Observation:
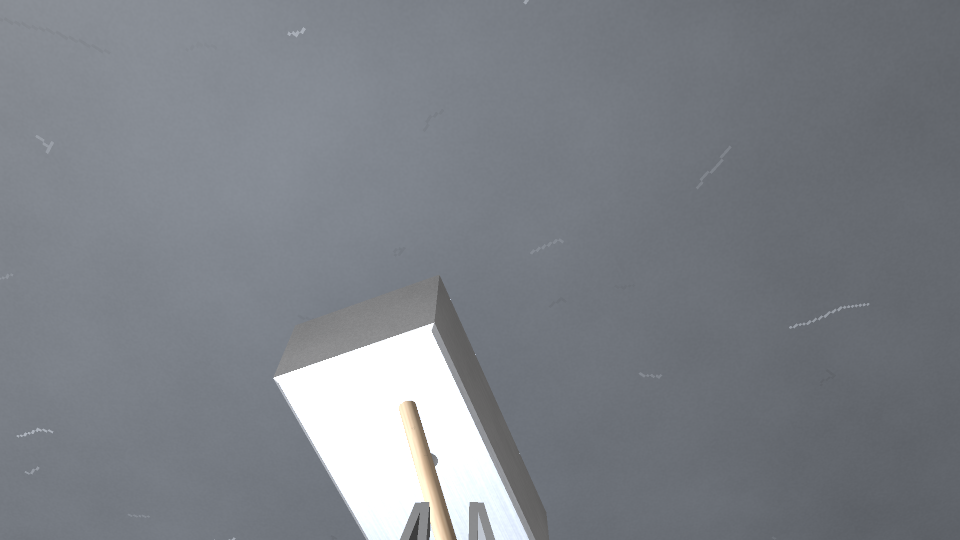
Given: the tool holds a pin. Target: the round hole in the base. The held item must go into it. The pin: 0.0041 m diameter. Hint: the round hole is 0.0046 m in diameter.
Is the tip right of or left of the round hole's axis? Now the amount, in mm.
left, 6.2 mm

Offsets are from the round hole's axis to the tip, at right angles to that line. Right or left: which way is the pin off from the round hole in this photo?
It's off to the left.

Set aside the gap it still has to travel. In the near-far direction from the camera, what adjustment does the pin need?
Move it farther from the camera.

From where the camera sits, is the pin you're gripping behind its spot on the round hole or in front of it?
In front

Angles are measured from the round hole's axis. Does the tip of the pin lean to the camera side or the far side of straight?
It leans to the camera side, by 12°.

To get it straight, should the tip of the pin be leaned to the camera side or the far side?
Lean it 12° to the far side.

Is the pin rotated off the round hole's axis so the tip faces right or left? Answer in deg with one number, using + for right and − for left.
-18

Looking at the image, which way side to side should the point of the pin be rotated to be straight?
Right

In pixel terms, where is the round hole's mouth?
(428, 460)

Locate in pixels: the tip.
(407, 406)

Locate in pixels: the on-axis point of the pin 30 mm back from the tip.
(438, 515)

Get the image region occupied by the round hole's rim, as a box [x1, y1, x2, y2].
[418, 452, 438, 468]

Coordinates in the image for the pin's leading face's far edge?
(406, 412)

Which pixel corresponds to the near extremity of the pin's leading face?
(408, 400)

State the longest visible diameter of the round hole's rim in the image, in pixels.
20 px

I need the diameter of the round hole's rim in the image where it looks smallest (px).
16 px

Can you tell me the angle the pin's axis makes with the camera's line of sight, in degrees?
48°

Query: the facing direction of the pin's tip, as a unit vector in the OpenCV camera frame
[-0.28, -0.60, 0.75]

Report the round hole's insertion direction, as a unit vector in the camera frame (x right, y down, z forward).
[0.00, -0.42, 0.91]

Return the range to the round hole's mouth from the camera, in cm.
20.0 cm

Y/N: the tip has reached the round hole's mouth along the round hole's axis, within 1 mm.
yes

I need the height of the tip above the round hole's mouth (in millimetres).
0.9 mm

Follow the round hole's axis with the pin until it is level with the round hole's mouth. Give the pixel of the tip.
(407, 404)

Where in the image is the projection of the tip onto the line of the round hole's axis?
(428, 463)
